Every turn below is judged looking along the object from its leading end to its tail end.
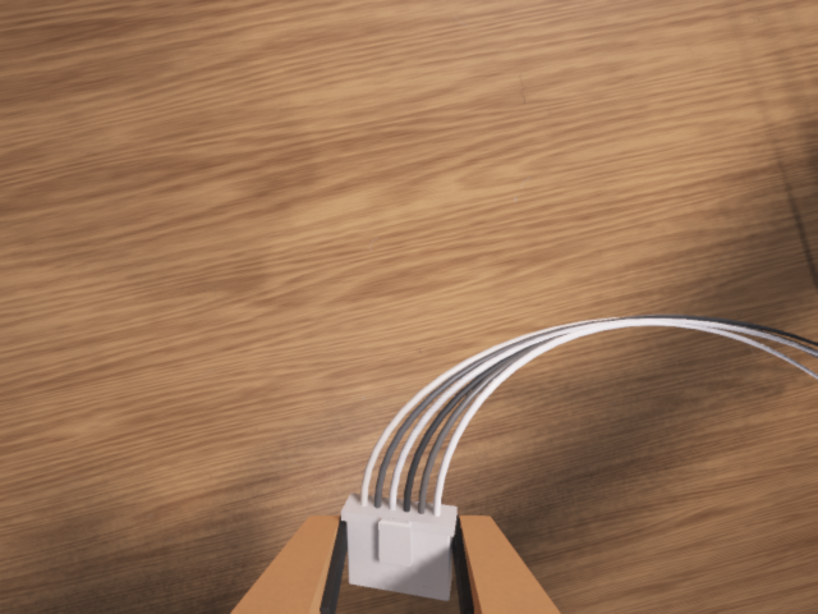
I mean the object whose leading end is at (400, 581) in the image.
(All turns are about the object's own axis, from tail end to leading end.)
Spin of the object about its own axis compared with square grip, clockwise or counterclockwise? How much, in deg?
Counterclockwise, 11.7°
